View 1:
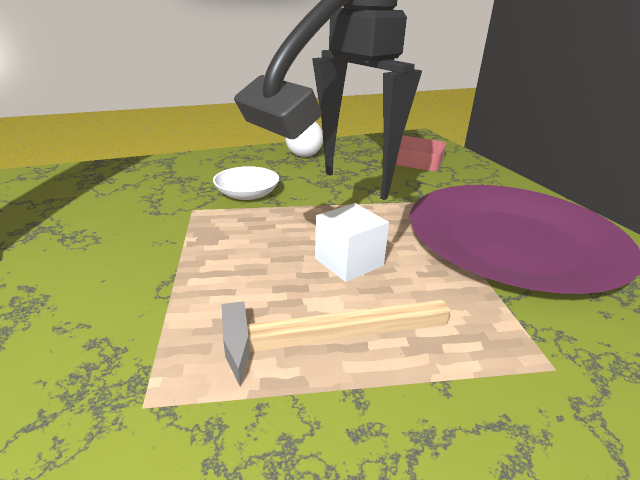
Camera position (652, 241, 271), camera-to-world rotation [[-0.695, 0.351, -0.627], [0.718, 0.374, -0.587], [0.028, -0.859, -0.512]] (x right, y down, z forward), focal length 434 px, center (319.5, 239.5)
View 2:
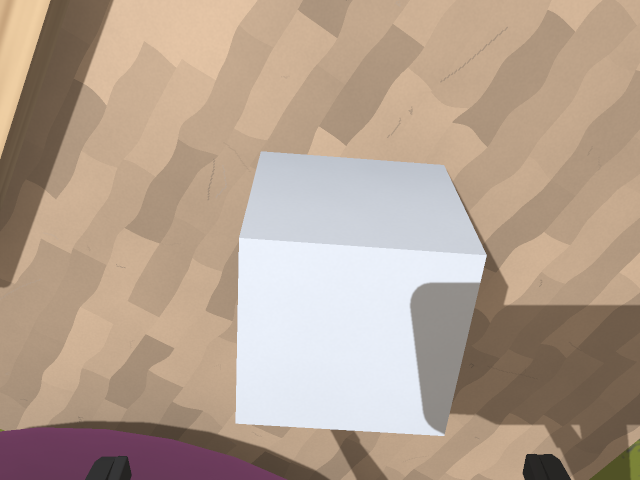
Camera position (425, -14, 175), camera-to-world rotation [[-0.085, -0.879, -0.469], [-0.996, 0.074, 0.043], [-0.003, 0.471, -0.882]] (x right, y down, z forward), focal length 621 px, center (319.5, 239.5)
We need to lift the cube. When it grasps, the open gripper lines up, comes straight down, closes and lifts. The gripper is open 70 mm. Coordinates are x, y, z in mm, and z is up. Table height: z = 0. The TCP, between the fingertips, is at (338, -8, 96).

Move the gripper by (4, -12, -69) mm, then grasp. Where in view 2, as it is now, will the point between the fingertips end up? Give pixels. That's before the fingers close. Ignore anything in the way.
(367, 250)

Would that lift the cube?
Yes

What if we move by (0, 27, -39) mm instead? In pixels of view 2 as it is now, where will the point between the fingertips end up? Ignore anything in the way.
(212, 338)

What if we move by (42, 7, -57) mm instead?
(278, 139)

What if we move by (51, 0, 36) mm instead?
(282, 372)
